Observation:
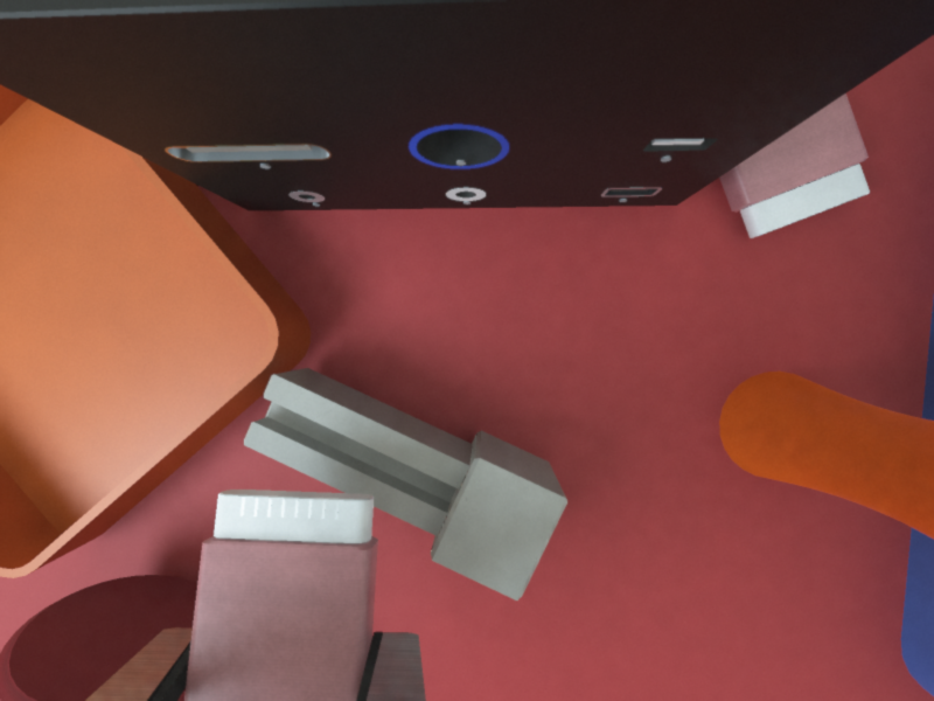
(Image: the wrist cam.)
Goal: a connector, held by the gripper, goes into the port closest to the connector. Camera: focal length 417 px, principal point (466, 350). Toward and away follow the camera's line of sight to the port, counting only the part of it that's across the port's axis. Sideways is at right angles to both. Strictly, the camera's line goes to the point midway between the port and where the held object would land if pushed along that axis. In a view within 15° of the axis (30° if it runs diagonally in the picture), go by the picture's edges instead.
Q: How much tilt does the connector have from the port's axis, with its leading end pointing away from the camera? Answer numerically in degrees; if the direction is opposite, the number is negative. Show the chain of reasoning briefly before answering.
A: Leading end at (297, 494)
30 mm back along its center line: (283, 648)
If it were straight, that would be at (299, 631)
The difference has a component of 15.1 px closer to the camera
At about 3.22 px/mm, that's 15.1 / 3.22 = 4.7 mm
Its tail end leans asin(4.7 / 30) = 9° that way, so its leading end points farther from the camera
Answer: 9

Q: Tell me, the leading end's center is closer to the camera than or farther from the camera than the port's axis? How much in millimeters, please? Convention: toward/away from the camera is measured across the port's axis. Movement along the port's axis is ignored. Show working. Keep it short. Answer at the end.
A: Leading end at (297, 494), port at (249, 153)
Gap along the axis ≈ 71.4 mm
Pushed straight in, it lands at (291, 149)
Its miss has a component of 10.5 px closer to the camera
Scale that way ≈ 1.9 px/mm
Offset = 10.5 / 1.9 = 5.5 mm
Answer: Closer, 5.5 mm

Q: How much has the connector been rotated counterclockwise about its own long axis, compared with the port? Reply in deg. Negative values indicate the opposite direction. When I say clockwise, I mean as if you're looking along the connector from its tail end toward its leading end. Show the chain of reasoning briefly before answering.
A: Across its leading end, its midline runs from (222, 491) to (372, 497)
Matched to the port, that would run from (223, 490) to (372, 497)
So it's rolled about 1° clockwise
Answer: -1

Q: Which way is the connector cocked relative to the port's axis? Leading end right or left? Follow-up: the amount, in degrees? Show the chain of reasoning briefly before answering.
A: Leading end at (297, 494)
30 mm back along its center line: (283, 648)
If it were straight, that would be at (299, 631)
The difference has a component of 17.3 px left
At about 5.41 px/mm, that's 17.3 / 5.41 = 3.2 mm
Its tail end leans asin(3.2 / 30) = 6° that way, so its leading end points right
Answer: Right, 6°

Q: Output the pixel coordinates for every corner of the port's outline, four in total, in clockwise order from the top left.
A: (160, 147), (320, 144), (332, 158), (184, 161)

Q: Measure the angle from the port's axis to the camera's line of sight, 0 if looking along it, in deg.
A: 70°
